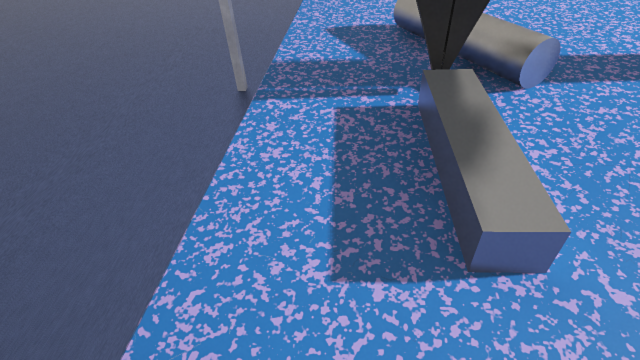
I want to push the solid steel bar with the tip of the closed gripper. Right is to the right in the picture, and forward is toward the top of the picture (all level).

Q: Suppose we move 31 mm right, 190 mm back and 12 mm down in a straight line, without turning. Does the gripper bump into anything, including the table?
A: Yes.
